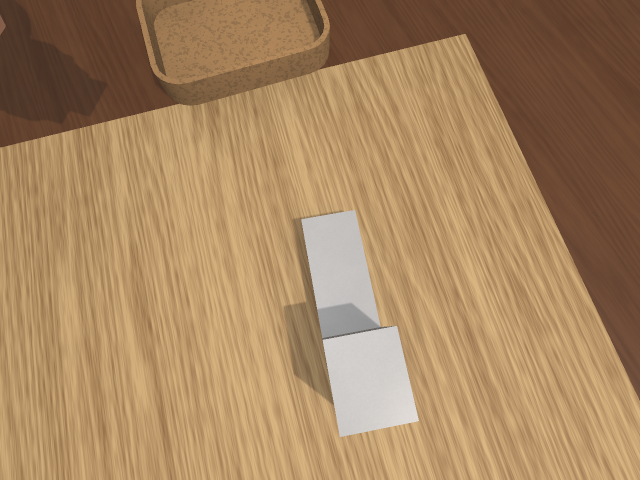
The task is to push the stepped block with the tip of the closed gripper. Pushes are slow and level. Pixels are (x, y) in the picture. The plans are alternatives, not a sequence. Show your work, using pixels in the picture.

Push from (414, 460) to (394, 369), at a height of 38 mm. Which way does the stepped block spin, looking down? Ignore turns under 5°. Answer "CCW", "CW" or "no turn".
Center of mass: (352, 333)
Looking along the push, its line passes 14 mm right of the center of mass.
Pushing on the right turns it counterclockwise.
Answer: CCW

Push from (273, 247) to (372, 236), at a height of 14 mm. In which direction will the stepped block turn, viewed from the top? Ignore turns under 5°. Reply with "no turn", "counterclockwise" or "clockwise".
Center of mass: (352, 333)
Looking along the push, its line passes 50 mm left of the center of mass.
Pushing on the left turns it clockwise.
Answer: clockwise
